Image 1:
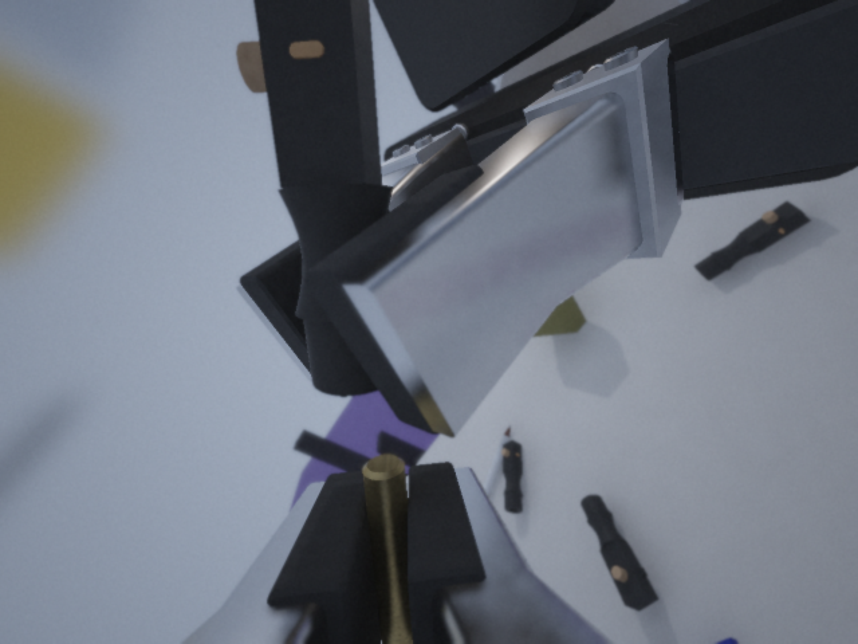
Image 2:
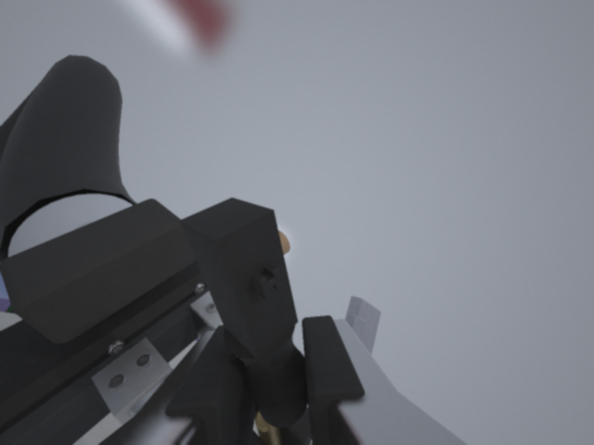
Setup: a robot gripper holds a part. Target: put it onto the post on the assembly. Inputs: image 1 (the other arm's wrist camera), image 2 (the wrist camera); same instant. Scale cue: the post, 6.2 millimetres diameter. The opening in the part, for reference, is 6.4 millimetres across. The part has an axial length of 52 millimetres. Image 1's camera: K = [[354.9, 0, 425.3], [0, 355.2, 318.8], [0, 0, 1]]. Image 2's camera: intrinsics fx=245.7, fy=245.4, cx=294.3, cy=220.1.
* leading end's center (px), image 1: (356, 377)
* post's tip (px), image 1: (383, 462)
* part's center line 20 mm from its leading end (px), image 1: (343, 244)
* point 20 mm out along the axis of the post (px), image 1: (369, 328)
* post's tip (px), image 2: (265, 417)
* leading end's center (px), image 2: (283, 397)
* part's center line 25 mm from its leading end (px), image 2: (262, 330)
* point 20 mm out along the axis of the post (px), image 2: (256, 378)
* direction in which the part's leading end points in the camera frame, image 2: [0.16, 0.88, 0.45]
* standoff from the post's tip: 11.7 mm
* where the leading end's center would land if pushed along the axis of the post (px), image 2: (286, 418)
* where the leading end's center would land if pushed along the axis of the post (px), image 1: (364, 447)
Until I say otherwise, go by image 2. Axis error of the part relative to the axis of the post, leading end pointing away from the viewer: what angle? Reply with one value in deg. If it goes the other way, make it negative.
-4.4
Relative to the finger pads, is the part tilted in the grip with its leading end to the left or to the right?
right
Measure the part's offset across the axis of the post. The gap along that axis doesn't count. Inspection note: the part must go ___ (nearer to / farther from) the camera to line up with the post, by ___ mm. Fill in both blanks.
Farther from, 2.1 mm
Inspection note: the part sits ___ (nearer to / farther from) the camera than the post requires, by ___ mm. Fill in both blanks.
Nearer to, 2.1 mm
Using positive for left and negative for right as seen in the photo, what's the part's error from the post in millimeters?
-5.6 mm
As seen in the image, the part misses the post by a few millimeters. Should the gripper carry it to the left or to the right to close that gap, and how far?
To the left, 5.6 mm
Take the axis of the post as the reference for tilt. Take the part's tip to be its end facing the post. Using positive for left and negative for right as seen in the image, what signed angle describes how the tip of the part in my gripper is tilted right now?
-4.8°
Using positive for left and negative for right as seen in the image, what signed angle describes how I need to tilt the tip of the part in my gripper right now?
4.8°
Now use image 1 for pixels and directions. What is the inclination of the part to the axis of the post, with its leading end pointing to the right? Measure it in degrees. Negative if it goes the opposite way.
-0.5
